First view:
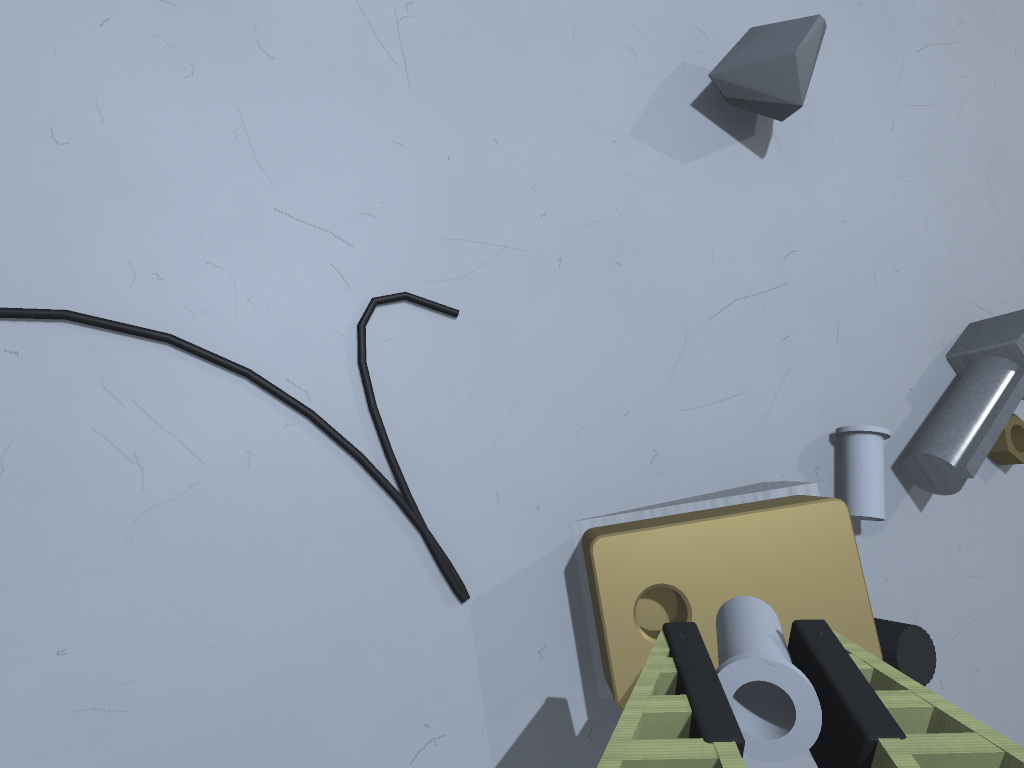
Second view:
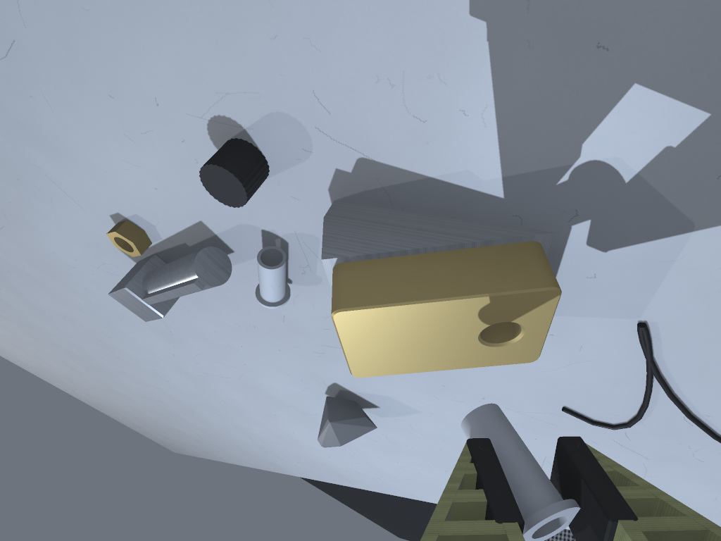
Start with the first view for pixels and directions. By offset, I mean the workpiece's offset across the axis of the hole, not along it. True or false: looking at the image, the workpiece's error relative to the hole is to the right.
True
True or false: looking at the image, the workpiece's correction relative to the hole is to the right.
False
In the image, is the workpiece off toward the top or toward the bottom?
Top
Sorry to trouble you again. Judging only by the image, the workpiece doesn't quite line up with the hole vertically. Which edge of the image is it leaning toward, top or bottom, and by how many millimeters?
Top, 4.0 mm
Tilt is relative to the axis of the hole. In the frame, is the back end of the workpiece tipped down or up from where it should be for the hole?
down
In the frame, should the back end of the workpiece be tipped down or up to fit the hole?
up
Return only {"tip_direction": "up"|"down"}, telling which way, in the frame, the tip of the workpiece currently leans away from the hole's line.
{"tip_direction": "up"}
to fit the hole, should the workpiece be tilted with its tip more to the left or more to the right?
left
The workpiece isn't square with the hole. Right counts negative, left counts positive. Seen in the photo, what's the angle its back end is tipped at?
17.1°
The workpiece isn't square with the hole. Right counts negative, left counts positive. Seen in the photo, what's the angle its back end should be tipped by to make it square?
-17.1°
